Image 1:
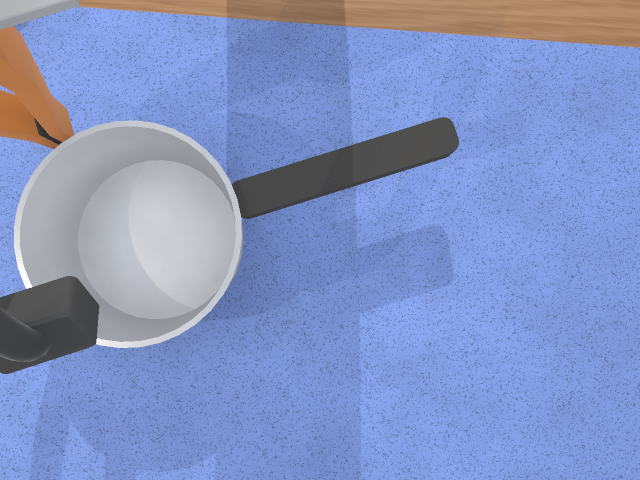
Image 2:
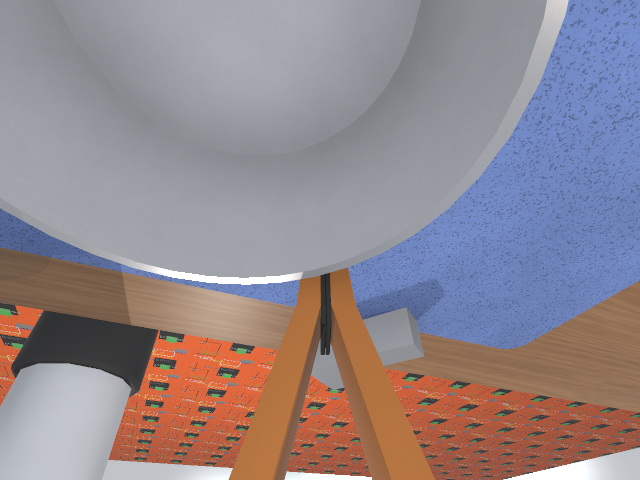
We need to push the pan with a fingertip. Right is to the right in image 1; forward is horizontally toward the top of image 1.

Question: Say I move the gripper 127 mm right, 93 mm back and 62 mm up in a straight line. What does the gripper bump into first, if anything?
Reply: The pan
